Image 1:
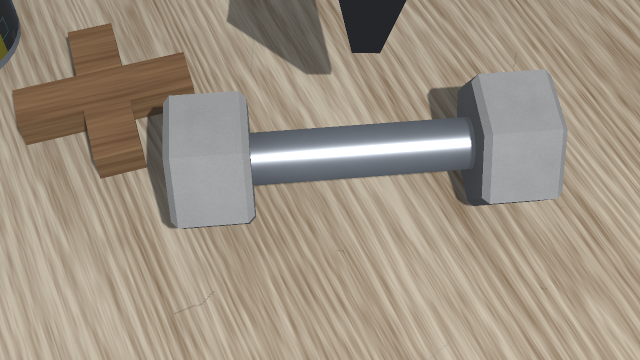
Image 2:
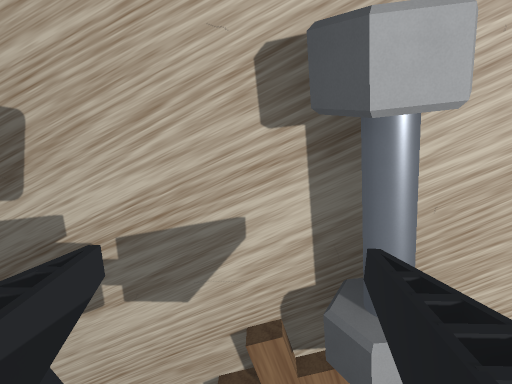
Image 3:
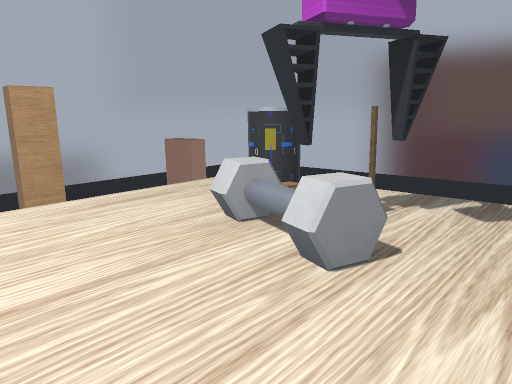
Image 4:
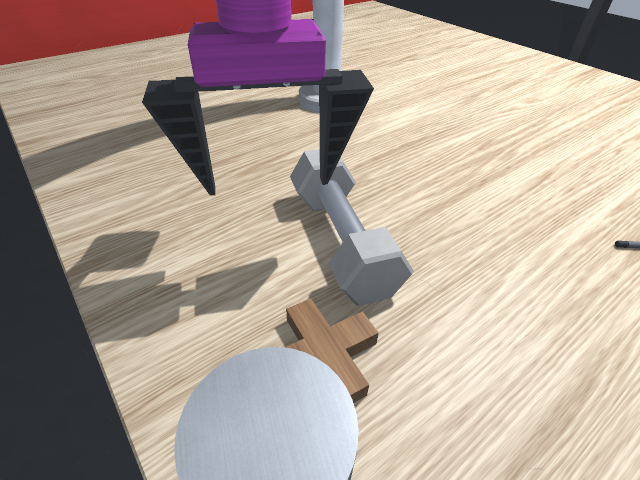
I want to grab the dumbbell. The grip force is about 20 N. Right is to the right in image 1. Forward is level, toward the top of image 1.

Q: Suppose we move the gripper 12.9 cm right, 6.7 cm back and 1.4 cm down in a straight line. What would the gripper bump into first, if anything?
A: Nothing
